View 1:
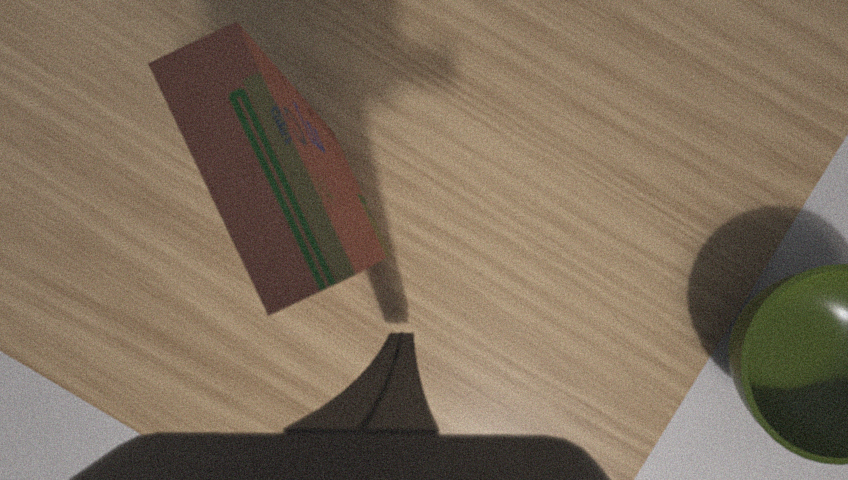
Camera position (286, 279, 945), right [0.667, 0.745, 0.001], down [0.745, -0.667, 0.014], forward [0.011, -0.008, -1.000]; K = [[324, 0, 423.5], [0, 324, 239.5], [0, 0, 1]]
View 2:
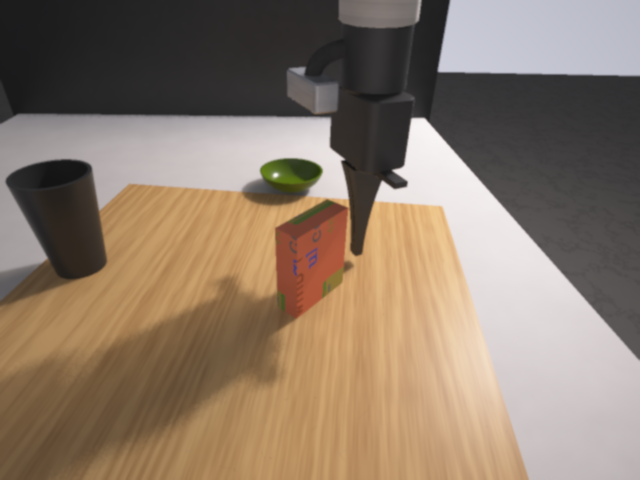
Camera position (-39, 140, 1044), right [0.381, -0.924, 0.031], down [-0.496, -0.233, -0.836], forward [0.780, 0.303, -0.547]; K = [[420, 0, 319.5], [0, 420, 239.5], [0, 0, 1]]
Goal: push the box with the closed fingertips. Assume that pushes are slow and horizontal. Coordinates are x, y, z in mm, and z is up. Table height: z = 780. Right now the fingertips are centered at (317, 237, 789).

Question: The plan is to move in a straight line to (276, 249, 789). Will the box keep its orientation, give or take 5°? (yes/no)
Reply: yes
